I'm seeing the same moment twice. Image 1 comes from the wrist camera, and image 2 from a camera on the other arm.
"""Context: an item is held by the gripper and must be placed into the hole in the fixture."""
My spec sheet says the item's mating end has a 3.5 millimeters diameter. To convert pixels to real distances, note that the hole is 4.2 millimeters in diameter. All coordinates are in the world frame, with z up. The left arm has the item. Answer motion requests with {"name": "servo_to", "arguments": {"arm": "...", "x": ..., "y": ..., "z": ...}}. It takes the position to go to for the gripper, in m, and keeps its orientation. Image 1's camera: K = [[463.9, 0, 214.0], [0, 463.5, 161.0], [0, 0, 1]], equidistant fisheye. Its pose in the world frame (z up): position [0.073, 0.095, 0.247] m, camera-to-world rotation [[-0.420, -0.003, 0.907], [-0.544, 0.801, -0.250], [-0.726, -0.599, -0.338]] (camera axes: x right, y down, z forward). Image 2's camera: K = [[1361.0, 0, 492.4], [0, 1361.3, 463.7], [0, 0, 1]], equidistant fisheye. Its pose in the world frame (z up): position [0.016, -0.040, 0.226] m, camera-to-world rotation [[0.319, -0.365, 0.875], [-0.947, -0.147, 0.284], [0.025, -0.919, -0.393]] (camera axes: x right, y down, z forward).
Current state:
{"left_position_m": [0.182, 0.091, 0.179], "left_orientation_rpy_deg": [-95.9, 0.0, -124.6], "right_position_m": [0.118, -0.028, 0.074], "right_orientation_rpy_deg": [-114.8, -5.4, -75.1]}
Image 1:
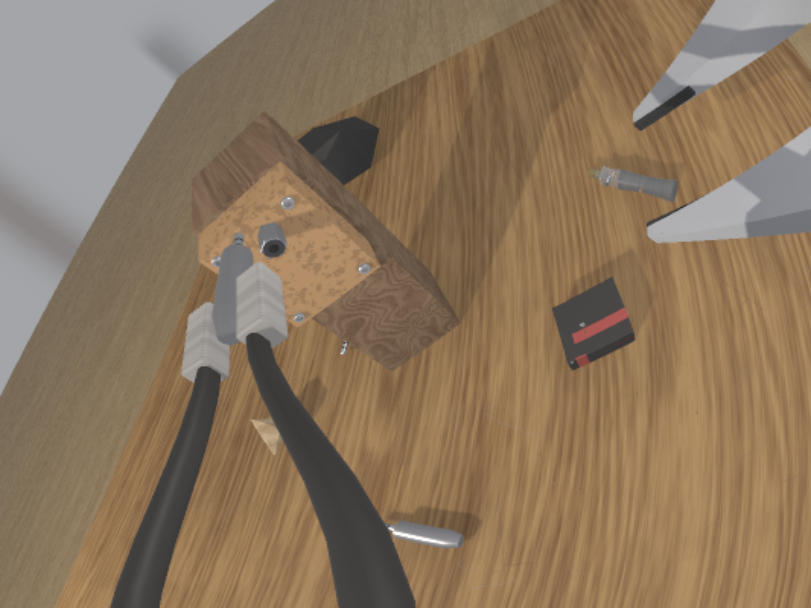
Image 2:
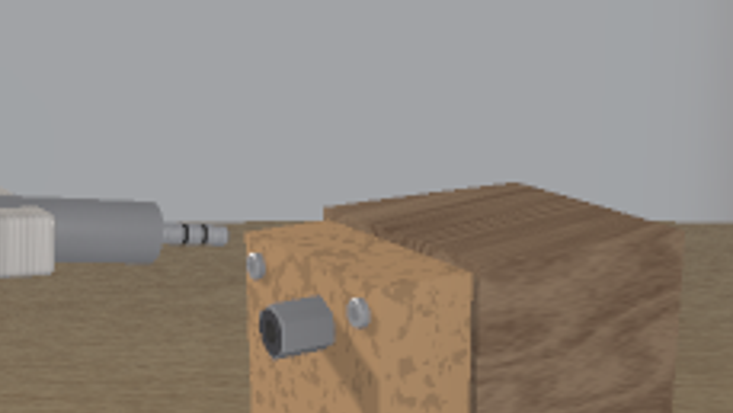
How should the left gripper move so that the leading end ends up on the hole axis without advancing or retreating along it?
{"name": "servo_to", "arguments": {"arm": "left", "x": 0.181, "y": 0.090, "z": 0.161}}
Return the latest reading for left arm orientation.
[-95.9, 0.0, -124.6]
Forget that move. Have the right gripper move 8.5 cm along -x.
{"name": "servo_to", "arguments": {"arm": "right", "x": 0.033, "y": -0.028, "z": 0.074}}
